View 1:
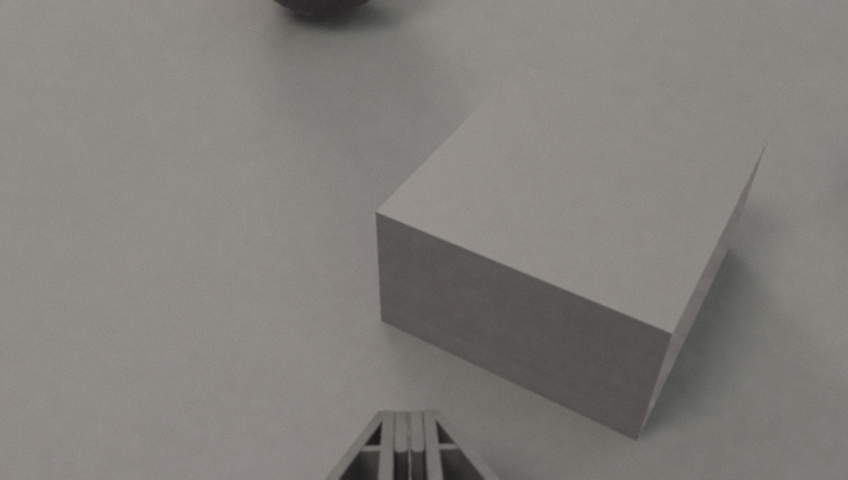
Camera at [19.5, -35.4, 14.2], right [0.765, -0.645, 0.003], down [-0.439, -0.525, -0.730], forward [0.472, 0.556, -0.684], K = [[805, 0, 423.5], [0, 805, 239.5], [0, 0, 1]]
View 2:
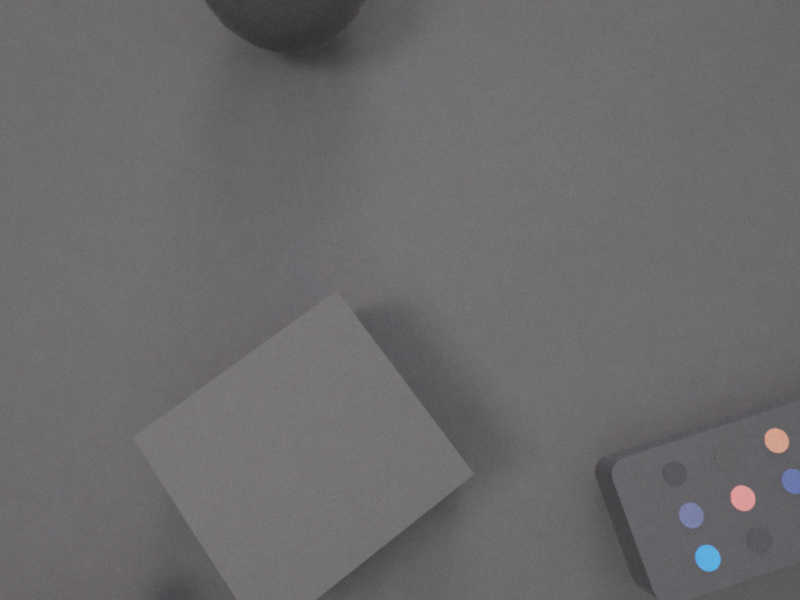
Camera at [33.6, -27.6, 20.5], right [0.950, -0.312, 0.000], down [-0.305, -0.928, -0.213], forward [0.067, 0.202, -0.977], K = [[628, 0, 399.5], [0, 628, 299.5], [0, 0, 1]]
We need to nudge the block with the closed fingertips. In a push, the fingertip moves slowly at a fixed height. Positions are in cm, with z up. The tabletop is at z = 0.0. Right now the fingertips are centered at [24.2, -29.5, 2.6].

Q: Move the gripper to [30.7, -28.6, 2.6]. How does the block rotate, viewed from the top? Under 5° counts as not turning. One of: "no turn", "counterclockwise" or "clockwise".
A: counterclockwise

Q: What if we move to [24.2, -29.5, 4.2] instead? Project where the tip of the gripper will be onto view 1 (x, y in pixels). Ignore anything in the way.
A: [408, 375]

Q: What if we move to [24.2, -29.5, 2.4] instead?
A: [409, 439]

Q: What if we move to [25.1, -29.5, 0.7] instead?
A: [446, 464]

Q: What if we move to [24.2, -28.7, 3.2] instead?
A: [380, 383]

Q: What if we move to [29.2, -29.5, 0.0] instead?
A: [586, 374]
